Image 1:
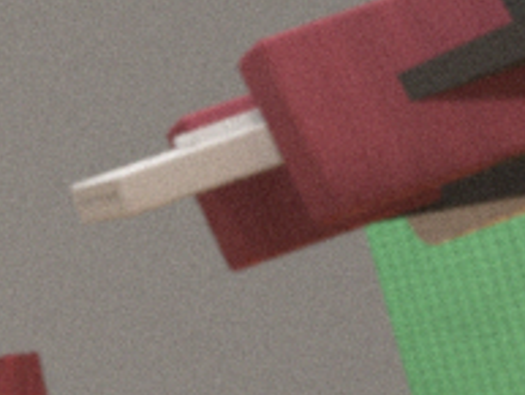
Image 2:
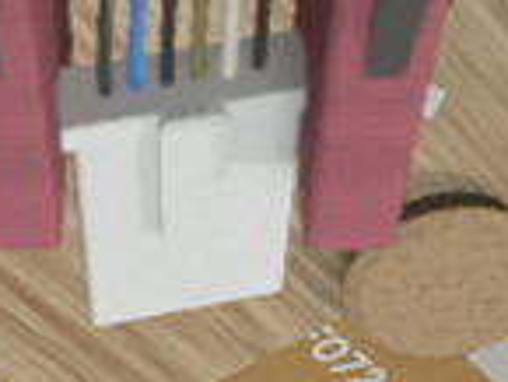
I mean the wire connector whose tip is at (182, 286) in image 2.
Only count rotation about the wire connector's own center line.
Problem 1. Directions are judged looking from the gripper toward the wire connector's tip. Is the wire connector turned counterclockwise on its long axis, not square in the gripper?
Yes
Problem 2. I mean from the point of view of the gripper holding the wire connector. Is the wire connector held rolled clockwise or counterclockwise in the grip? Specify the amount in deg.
13 deg counterclockwise
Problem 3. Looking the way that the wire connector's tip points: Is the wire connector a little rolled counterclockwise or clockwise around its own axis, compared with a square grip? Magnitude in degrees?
13 deg counterclockwise
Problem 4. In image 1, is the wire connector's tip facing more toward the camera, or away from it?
Toward
